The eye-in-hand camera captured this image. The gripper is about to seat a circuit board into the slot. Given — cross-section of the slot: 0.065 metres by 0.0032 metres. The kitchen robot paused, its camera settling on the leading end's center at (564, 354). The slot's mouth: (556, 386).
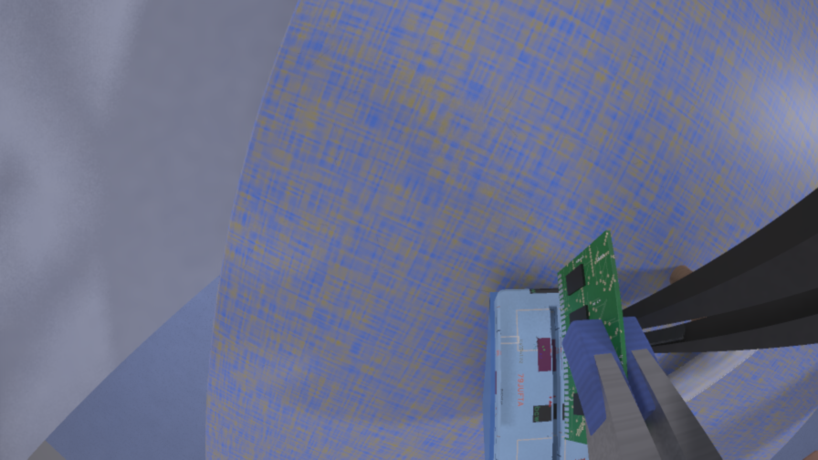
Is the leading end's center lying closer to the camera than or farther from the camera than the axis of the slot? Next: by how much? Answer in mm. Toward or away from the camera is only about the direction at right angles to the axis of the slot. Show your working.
Leading end at (564, 354), slot at (556, 386)
Gap along the axis ≈ 9.7 mm
Pushed straight in, it lands at (558, 356)
Its miss has a component of 5.2 px farther from the camera
Scale that way ≈ 2.45 px/mm
Offset = 5.2 / 2.45 = 2.1 mm
So: Farther, 2.1 mm
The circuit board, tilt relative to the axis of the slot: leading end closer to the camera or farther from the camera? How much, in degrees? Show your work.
Leading end at (564, 354)
30 mm back along its center line: (604, 342)
If it were straight, that would be at (592, 344)
The difference has a component of 12.2 px farther from the camera
At about 3.07 px/mm, that's 12.2 / 3.07 = 4.0 mm
Its back end leans asin(4.0 / 30) = 8° that way, so its leading end points closer to the camera
So: Closer, 8°
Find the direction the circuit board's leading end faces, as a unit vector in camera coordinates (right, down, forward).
[-0.02, 0.42, 0.90]
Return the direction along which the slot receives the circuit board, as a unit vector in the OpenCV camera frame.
[0.11, 0.42, 0.90]
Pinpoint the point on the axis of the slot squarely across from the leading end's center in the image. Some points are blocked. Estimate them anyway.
(563, 385)
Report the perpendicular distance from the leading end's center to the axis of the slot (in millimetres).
11.7 mm
